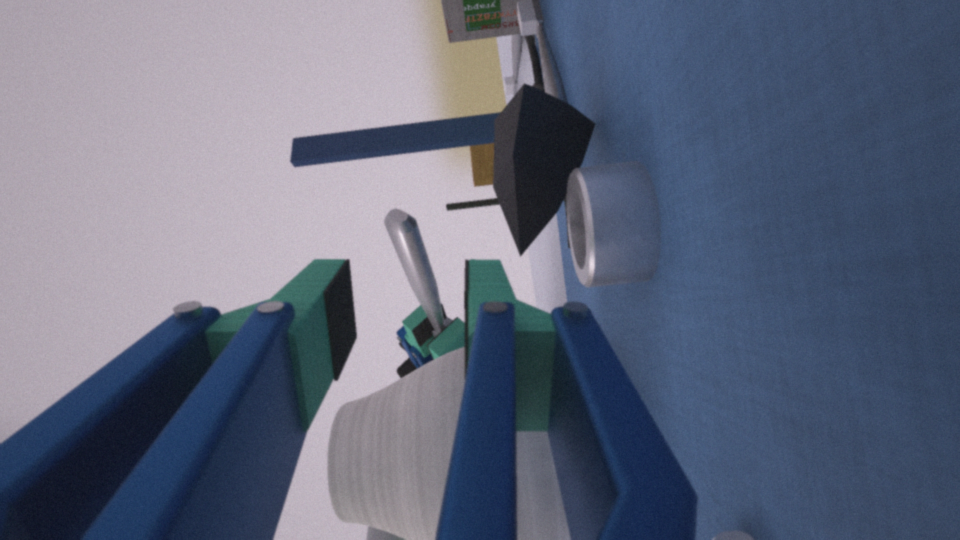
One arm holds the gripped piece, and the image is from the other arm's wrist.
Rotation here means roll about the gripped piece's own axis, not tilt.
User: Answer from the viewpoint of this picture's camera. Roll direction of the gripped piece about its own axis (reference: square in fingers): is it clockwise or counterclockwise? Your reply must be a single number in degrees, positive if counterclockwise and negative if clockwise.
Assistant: +12
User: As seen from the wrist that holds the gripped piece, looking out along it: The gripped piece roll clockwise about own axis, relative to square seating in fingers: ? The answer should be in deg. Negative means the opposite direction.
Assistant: +12
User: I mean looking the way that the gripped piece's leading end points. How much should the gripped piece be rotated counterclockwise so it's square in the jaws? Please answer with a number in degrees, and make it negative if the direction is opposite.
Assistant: +12
